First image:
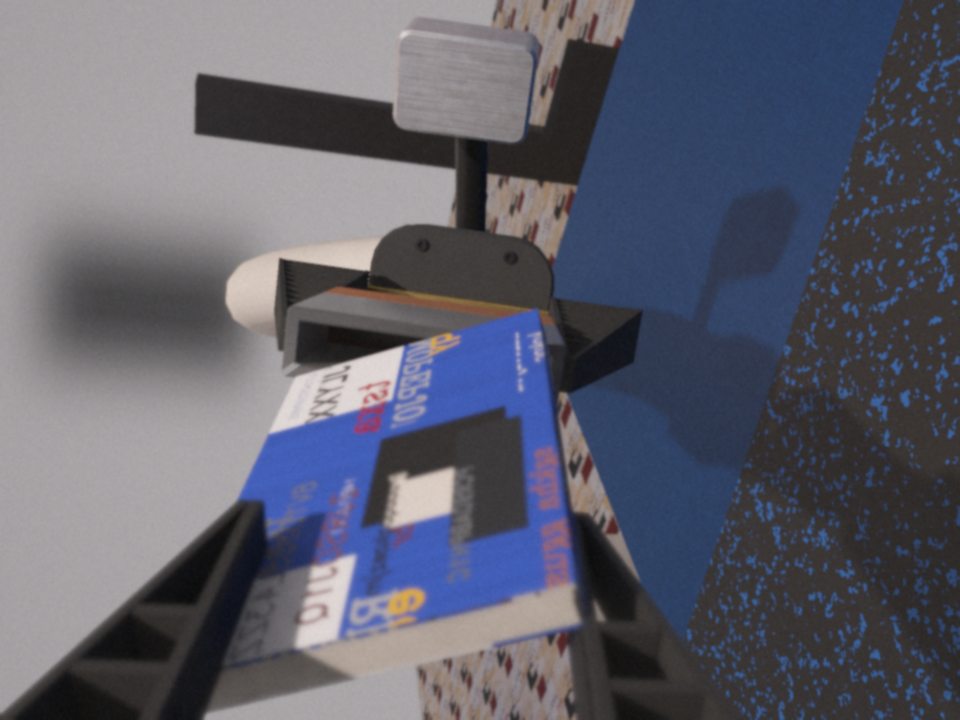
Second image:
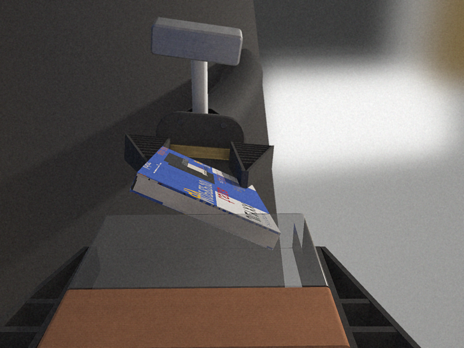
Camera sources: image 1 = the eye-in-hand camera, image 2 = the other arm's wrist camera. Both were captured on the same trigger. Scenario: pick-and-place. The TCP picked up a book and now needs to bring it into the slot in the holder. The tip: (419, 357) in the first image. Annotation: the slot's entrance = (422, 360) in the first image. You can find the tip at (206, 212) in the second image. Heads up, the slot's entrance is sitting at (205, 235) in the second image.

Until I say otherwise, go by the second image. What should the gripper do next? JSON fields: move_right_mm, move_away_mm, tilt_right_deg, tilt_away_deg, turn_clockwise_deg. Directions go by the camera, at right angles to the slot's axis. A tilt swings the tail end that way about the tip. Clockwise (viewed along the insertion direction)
{"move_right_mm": 0.3, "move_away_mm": 2.6, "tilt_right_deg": 2, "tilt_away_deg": -15, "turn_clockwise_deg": 25}
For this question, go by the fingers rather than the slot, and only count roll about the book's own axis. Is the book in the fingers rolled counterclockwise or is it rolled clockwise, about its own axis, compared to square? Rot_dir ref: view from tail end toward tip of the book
counterclockwise
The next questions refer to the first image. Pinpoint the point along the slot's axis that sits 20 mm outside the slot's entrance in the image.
(413, 376)
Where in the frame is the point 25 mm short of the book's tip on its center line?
(410, 409)
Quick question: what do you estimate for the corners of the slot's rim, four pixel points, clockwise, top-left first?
(300, 321), (550, 357), (544, 399), (296, 364)
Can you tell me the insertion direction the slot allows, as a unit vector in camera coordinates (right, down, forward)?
[0.03, -0.17, 0.99]
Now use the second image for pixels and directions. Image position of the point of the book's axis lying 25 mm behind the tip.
(206, 197)
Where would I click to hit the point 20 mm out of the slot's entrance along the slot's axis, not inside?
(207, 206)
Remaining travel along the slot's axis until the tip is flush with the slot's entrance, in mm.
10.9 mm
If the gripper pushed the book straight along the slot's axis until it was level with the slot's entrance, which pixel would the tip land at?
(205, 228)
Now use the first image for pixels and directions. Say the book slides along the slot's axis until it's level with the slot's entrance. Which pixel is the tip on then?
(424, 349)
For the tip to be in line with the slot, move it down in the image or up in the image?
down
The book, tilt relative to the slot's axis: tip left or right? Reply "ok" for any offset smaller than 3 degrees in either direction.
ok
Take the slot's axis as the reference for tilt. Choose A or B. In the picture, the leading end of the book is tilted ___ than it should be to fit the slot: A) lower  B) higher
B
